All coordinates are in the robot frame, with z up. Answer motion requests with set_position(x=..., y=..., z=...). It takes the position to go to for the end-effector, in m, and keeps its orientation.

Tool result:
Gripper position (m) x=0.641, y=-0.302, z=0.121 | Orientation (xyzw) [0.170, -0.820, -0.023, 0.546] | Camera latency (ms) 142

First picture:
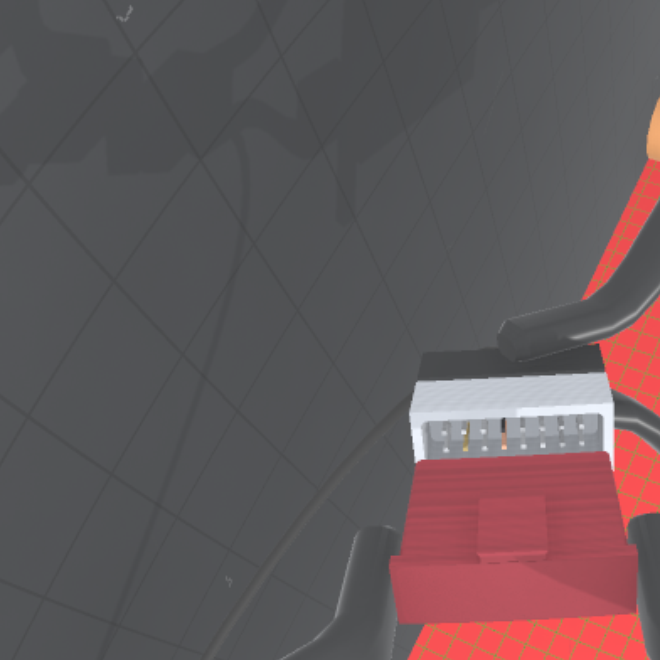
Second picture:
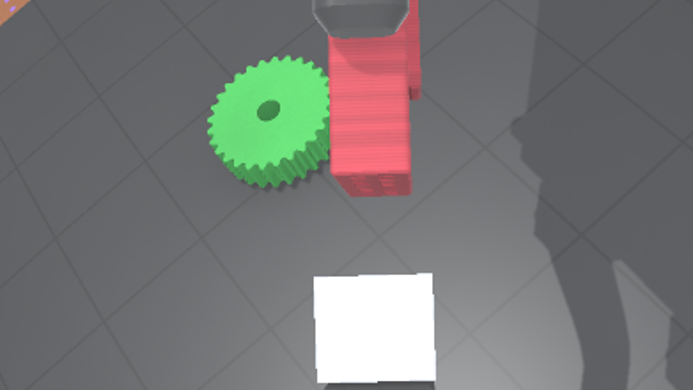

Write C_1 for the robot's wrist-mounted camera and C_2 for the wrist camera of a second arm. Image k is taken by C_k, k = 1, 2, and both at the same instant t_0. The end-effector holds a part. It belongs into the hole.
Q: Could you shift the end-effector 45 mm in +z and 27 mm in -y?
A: set_position(x=0.641, y=-0.329, z=0.166)
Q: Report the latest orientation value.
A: [0.170, -0.820, -0.023, 0.546]
